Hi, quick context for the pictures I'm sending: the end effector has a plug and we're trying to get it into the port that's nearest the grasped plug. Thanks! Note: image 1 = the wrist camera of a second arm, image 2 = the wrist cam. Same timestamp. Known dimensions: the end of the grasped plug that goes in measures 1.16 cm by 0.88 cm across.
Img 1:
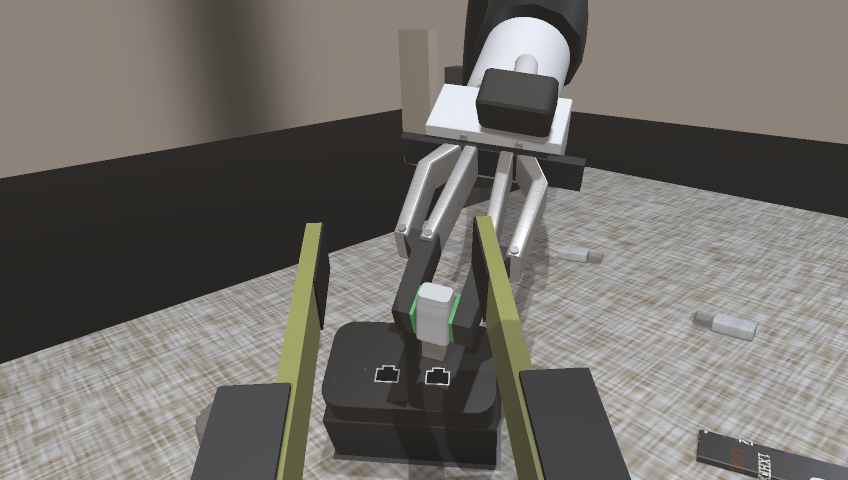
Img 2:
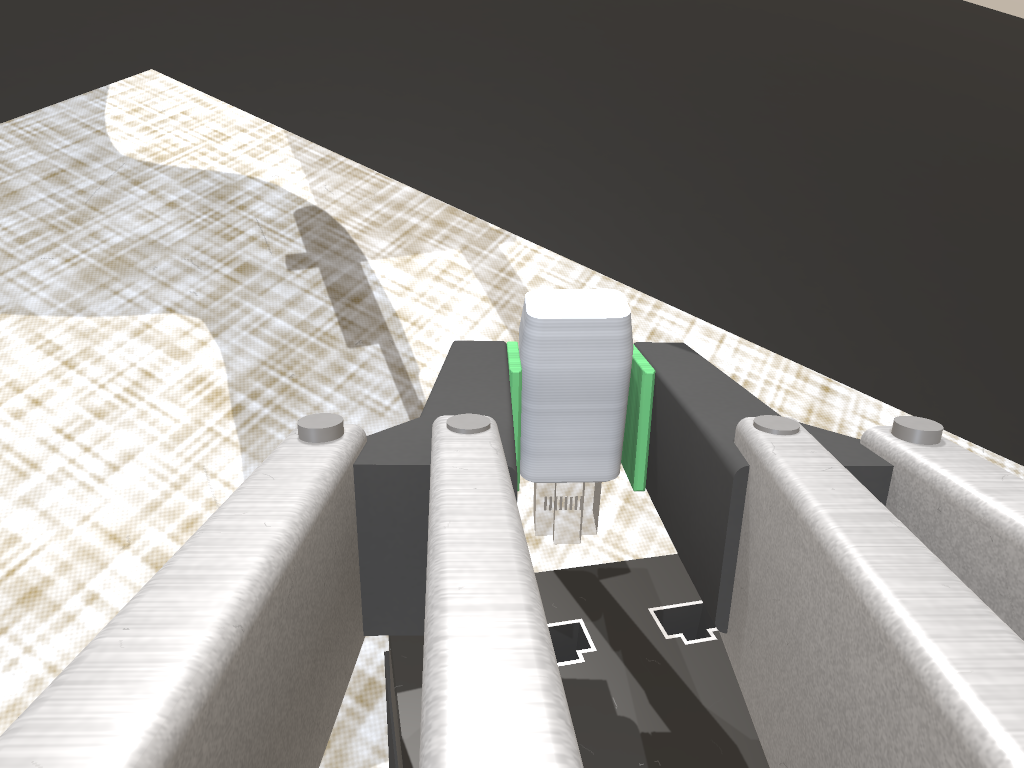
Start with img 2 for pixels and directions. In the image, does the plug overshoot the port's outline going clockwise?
Yes.
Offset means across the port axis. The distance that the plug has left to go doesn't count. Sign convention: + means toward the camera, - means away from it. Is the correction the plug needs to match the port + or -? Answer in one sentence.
The correction is +.
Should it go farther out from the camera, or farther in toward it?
Farther in toward the camera, 2 mm.
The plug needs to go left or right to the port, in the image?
Right
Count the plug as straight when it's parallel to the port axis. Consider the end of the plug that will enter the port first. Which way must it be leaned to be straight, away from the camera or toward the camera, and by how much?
Toward the camera, 8°
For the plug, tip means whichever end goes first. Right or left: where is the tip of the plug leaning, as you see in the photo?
right
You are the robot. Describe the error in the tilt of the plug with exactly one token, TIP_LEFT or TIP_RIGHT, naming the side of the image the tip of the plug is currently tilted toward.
TIP_RIGHT
